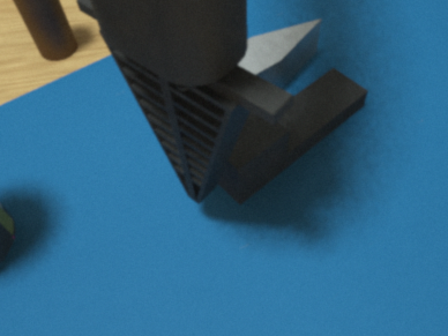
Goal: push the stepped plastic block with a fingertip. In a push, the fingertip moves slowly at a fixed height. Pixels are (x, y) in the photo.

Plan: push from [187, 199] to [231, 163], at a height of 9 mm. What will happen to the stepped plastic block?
It slides along with almost no turn.
